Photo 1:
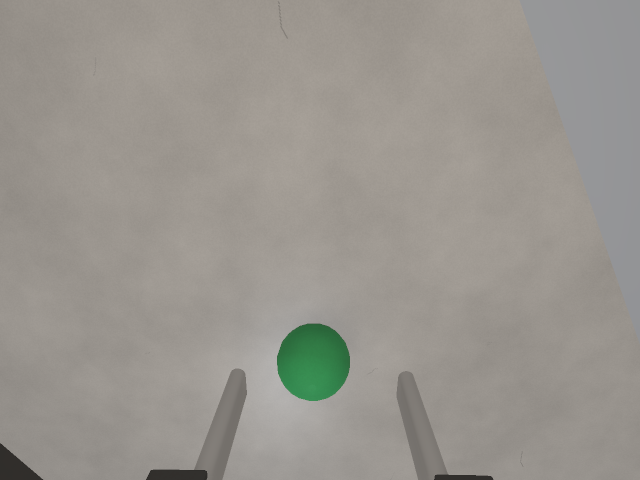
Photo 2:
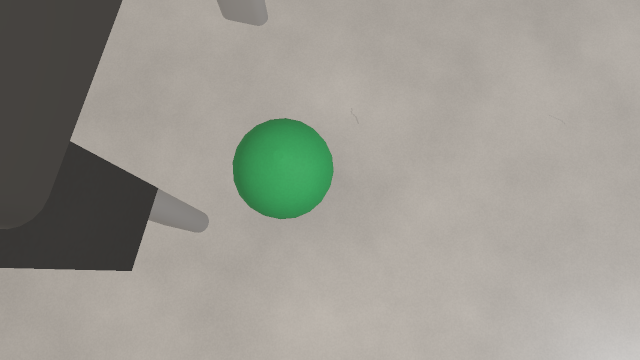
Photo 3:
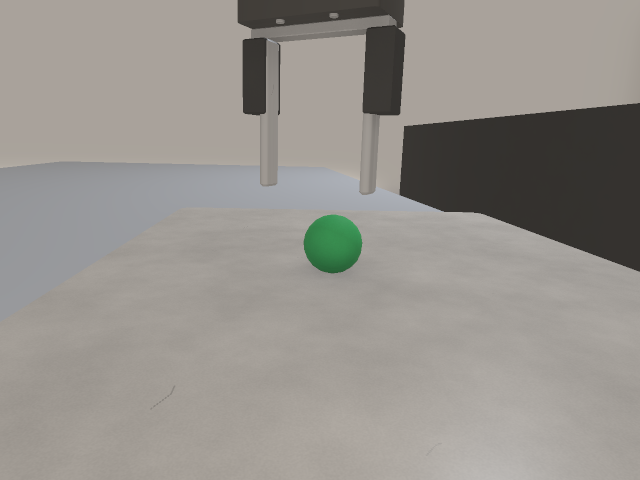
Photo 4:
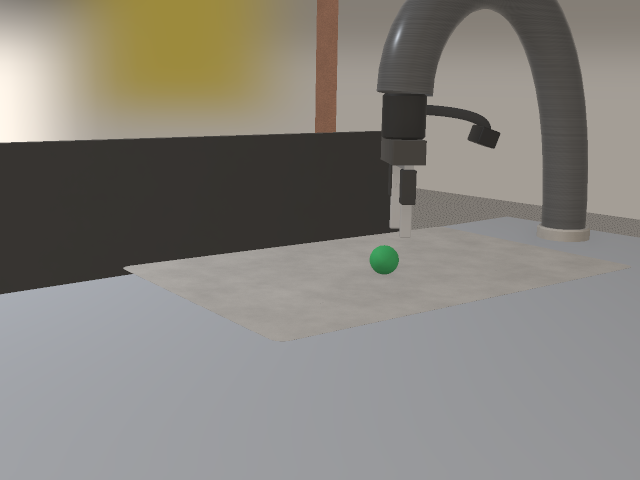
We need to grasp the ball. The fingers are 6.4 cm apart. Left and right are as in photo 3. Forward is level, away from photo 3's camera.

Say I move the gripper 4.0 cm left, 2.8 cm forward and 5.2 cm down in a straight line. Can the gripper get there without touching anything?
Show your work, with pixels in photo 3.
Path of the gripper's tip: [315, 189] to [258, 256]
Height above the table: 5.9 cm to 0.6 cm
After 3.3 cm, a finger hits the ball at [337, 224].
Answer: No
